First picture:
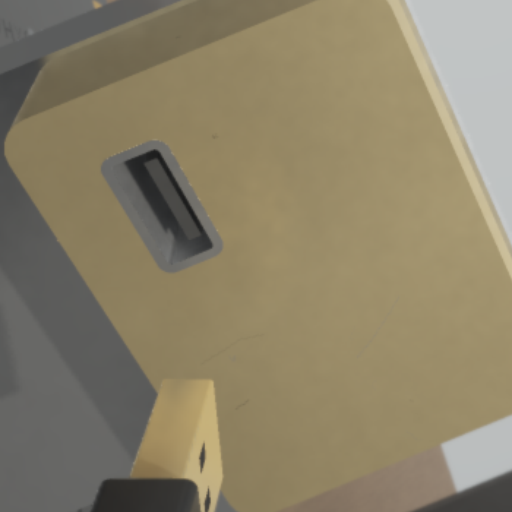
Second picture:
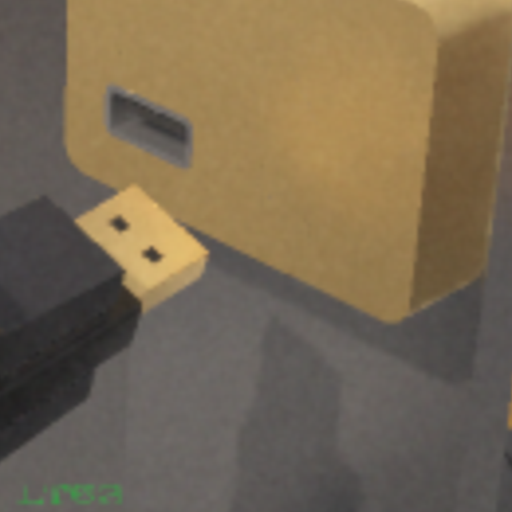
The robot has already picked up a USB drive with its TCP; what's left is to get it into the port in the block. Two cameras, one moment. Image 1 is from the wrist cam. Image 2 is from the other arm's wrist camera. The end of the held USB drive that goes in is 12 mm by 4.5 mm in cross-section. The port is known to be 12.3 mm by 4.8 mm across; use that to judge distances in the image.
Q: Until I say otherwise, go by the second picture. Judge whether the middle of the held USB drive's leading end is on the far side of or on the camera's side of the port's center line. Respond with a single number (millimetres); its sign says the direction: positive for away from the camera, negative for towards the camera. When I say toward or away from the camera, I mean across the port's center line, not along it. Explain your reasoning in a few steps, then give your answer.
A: The second picture: tip at x=168, y=230, port at x=148, y=126
The first picture: tip at x=193, y=428, port at x=163, y=207
Let g be the gap along the axis, d the offset away from the second picture's camera, and s the offset downward in the second picture
s ≈ 11.8 mm
In the second picture it looks 2.3 mm out along the axis: 0.76 g + 0.65 d - 0.02 s = 2.3
In the first picture it looks 6.6 mm across the axis (right is positive): -0.96 d - 0.29 s = 6.6
Solving: g = 12.3 mm, d = -10.4 mm
=> -10.4
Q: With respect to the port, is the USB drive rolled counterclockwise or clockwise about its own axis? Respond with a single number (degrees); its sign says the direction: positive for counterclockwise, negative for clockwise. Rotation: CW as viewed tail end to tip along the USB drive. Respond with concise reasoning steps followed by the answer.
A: Across its tip, its midline runs from x=132, y=195 to x=206, y=264
Matched to the port, that would run from x=130, y=210 to x=207, y=250
So it's rolled about 21° clockwise
=> -21
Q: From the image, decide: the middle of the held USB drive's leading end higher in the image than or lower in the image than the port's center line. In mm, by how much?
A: lower, 11.8 mm
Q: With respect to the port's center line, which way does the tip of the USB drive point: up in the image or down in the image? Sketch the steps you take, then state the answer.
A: Tip at x=168, y=230
10 mm back along its center line: x=103, y=270
If it were straight, that would be at x=104, y=259
The difference has a component of 10.0 px down in the image
At about 9.22 px/mm, that's 10.0 / 9.22 = 1.1 mm
Its tail end leans asin(1.1 / 10) = 6° that way, so its tip points up in the image
=> up
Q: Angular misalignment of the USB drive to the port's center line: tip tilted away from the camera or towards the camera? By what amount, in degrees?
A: towards, 6°
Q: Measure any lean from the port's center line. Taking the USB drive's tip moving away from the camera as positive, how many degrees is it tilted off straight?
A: -6°
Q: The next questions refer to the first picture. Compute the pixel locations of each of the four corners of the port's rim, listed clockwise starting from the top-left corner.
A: x=110, y=167, x=157, y=147, x=214, y=247, x=169, y=265
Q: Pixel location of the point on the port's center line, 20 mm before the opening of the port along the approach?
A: x=134, y=348
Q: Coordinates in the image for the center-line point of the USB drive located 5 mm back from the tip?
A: x=180, y=473
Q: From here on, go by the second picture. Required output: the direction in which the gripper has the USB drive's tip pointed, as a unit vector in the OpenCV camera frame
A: [0.66, -0.48, 0.57]
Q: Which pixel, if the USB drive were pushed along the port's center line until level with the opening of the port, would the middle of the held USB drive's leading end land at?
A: x=244, y=196
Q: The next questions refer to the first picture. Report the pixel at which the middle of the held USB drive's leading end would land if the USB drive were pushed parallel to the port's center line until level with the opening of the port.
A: x=204, y=337
